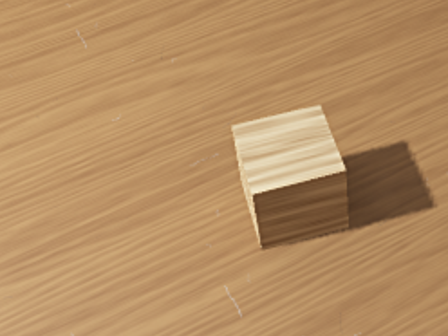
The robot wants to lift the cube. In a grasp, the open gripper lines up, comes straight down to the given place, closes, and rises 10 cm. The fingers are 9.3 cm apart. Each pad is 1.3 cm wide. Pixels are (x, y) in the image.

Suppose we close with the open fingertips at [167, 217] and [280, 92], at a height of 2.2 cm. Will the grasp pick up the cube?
No
